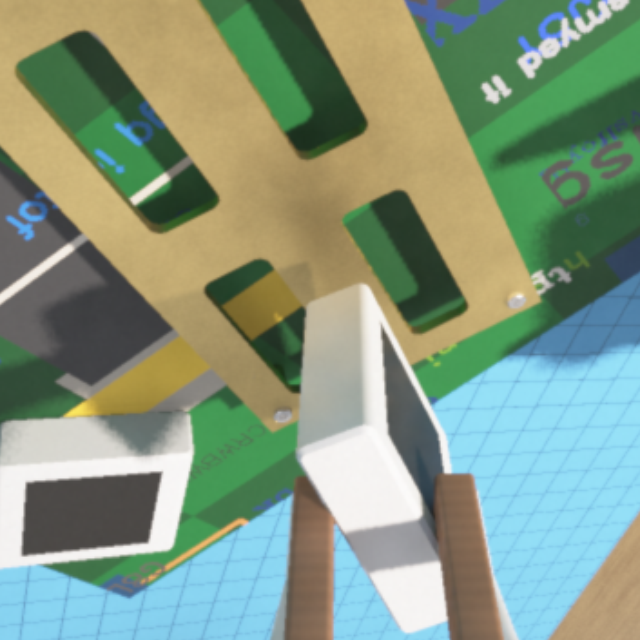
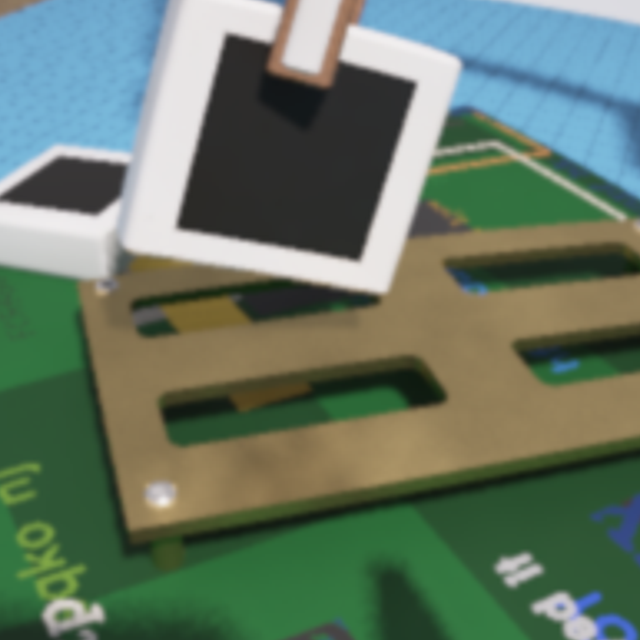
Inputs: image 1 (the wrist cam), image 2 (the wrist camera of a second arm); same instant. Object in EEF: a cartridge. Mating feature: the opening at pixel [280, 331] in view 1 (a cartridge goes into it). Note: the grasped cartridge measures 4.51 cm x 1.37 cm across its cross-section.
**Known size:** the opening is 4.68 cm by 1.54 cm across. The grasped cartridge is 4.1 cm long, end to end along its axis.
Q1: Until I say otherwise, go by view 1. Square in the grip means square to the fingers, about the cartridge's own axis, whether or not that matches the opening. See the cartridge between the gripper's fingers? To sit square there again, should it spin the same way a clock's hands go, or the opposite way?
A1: It should spin the same way as a clock's hands, by 23°.

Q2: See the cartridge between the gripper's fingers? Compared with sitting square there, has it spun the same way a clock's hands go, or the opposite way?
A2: It has spun the opposite way to a clock's hands, by 23°.

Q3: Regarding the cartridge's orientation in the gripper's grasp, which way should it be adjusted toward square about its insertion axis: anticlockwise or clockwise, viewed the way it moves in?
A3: Clockwise

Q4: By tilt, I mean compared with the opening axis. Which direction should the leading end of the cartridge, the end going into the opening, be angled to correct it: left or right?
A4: left

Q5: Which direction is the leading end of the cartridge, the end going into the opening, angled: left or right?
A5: right

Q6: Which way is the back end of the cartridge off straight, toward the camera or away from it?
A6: Toward the camera, by 16°.

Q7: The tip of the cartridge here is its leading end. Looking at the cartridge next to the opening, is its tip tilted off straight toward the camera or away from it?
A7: Its tip is tilted off away from the camera.

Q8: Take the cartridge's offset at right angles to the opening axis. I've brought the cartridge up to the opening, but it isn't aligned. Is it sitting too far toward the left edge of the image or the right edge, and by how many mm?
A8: The right edge, 18.2 mm

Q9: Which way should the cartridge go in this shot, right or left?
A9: It should go left.

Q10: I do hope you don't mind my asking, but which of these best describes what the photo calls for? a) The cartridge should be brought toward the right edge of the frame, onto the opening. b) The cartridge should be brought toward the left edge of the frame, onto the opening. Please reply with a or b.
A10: b
